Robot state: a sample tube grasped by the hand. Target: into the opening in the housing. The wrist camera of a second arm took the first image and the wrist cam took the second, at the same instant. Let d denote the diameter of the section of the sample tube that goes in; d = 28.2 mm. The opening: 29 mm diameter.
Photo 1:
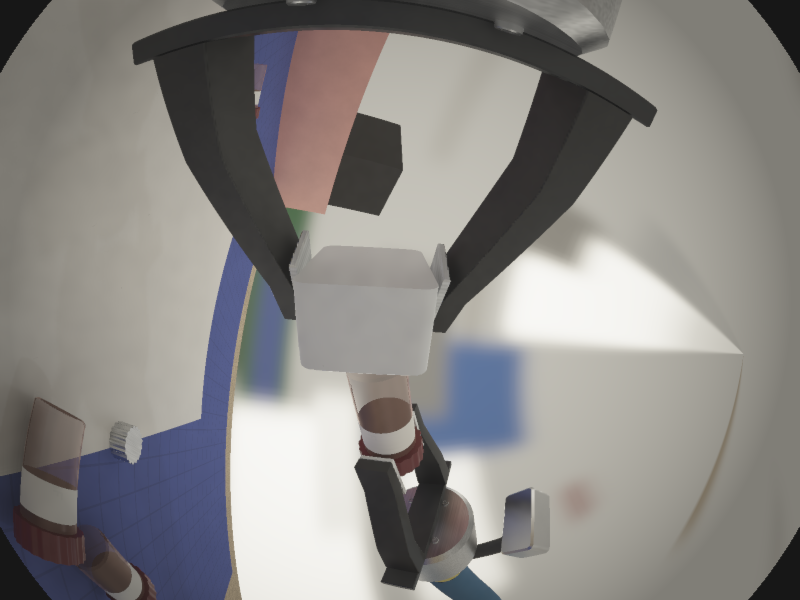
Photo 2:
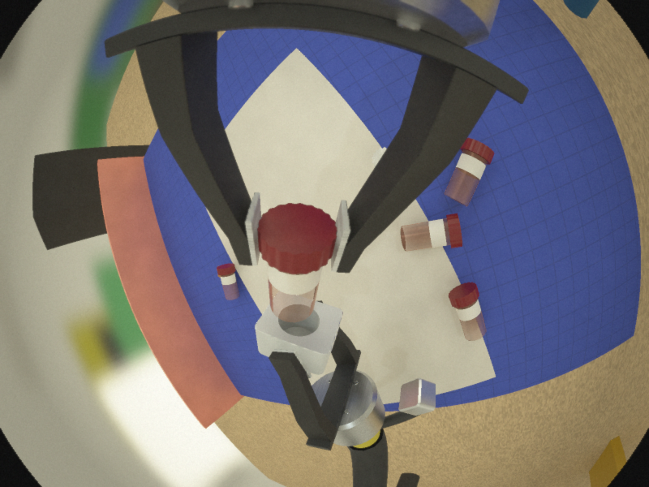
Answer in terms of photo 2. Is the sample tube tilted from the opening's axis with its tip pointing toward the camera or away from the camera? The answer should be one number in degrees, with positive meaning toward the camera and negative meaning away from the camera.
-11

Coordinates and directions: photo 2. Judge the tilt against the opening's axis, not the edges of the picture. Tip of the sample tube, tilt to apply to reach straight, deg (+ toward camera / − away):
11°

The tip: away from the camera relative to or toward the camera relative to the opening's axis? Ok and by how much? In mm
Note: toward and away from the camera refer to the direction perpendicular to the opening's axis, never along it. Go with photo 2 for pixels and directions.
1.6 mm toward

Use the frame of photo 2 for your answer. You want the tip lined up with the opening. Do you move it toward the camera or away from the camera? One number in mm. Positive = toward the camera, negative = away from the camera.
-1.6
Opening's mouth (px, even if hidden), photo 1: (368,333)
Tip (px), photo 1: (375,362)
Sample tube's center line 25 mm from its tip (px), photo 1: (383,405)
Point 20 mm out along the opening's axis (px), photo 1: (367,372)
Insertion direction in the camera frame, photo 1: [0.07, -0.92, -0.38]
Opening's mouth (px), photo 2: (298,319)
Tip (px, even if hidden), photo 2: (292,303)
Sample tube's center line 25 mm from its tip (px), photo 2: (293,279)
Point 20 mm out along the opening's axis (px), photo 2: (300,299)
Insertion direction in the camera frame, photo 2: [-0.13, 0.84, 0.52]
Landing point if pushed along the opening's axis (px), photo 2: (291,320)
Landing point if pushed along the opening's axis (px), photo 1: (377,329)
